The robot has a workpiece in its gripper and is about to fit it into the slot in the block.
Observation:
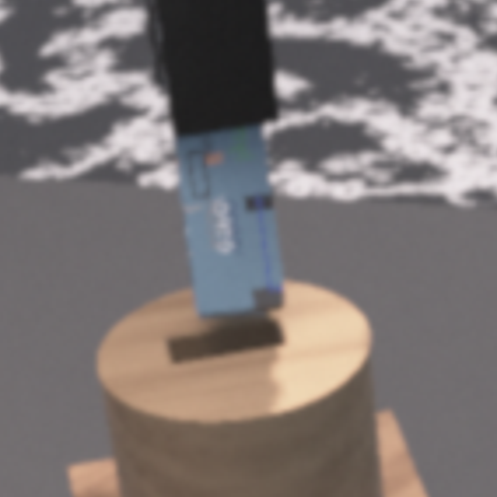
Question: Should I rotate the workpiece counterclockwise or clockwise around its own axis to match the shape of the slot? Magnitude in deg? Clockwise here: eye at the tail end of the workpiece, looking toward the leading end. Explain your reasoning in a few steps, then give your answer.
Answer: Across its leading end, its midline runs from (201, 318) to (281, 309)
Matched to the slot, that would run from (201, 318) to (281, 309)
So it's rolled about 0°
Final answer: 0 deg
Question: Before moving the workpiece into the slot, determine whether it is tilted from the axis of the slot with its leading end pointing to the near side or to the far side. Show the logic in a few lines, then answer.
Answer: If it were straight, the workpiece would be seen about 61° from end-on
It's seen about 94° from end-on
Its tail end leans 94 - 61 = 33° to the far side, so its leading end points to the near side
Final answer: Near side
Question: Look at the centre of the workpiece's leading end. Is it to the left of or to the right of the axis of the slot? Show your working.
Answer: Leading end at (241, 314), slot at (225, 340)
Gap along the axis ≈ 5.5 mm
Pushed straight in, it lands at (244, 337)
Its miss has a component of 19.6 px right
Scale that way ≈ 4.76 px/mm
Offset = 19.6 / 4.76 = 4.1 mm
Final answer: Right
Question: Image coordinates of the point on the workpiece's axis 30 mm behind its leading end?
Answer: (222, 170)
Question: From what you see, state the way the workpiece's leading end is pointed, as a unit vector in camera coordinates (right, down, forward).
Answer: [0.12, 0.99, 0.07]
